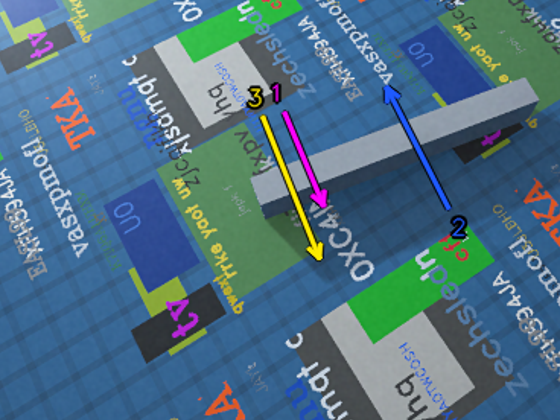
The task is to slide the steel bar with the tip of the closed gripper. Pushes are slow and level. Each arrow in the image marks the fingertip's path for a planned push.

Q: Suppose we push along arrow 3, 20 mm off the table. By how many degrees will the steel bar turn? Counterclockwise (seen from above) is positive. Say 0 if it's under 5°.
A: 32
